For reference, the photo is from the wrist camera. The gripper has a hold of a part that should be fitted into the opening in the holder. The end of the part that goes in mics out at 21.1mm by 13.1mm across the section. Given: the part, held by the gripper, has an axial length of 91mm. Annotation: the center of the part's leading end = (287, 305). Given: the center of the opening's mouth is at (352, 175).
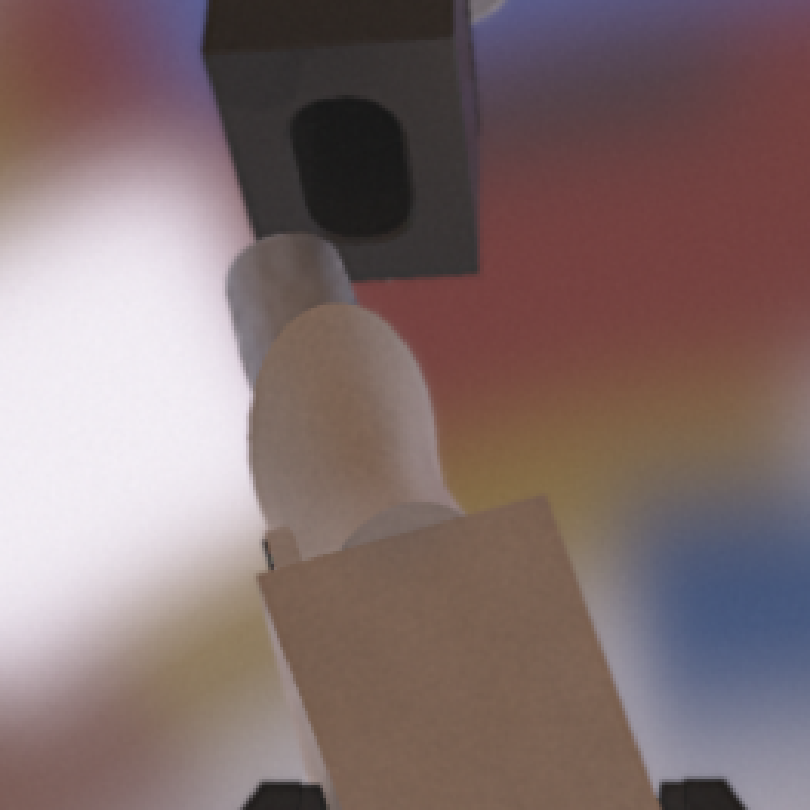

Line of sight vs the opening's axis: 42°
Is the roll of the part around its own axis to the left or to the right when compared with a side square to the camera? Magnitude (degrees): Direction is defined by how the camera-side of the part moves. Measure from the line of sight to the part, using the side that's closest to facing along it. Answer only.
8° right
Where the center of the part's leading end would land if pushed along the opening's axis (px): (298, 155)
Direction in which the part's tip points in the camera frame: [-0.31, -0.82, 0.48]
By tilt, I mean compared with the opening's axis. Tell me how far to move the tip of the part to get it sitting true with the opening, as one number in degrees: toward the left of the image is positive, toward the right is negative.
-18°
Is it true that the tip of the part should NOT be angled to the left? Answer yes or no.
yes
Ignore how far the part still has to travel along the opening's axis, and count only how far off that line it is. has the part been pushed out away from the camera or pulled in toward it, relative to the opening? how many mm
pulled in toward the camera, 2.1 mm
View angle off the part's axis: 45°
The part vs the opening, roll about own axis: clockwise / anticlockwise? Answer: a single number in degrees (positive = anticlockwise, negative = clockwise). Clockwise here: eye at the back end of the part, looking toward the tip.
-4
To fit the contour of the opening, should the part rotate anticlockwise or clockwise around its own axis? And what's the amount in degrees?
4° anticlockwise
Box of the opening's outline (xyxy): [290, 101, 411, 241]
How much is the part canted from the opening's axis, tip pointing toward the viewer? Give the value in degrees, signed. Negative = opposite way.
-4
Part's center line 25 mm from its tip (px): (348, 470)
